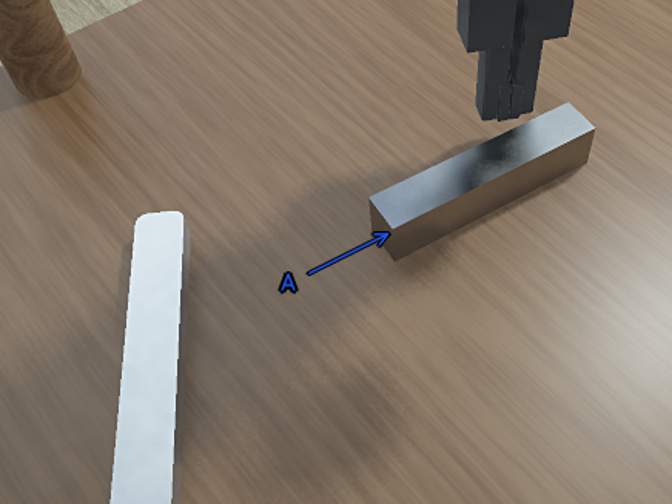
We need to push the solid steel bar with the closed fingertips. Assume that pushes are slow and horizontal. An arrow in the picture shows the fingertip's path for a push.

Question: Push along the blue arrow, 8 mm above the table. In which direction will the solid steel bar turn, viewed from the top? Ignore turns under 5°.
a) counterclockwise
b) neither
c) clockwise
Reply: b
